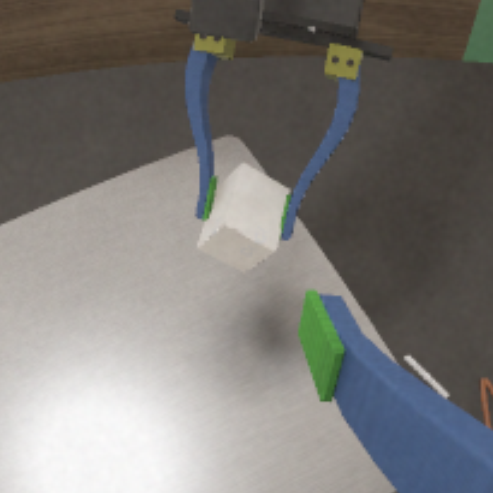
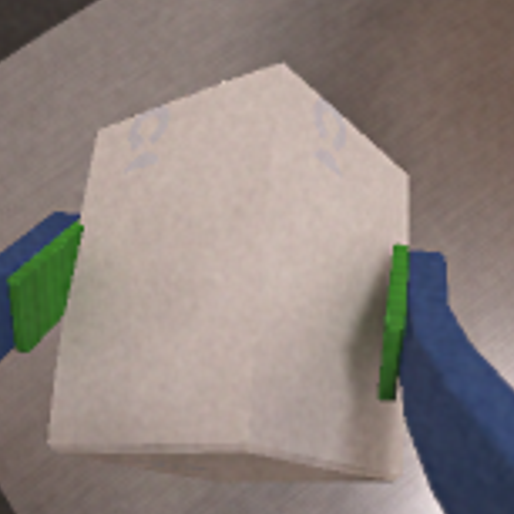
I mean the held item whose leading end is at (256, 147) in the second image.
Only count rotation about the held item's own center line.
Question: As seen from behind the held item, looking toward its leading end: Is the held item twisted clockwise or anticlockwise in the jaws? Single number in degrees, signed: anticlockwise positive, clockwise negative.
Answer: 30.9
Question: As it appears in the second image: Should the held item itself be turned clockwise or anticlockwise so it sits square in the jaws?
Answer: clockwise
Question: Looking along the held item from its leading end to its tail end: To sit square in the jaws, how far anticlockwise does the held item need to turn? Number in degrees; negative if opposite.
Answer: 30.9
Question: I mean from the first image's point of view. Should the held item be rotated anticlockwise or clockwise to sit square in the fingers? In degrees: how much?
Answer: 30.9 degrees anticlockwise
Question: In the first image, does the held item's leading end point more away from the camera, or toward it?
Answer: toward
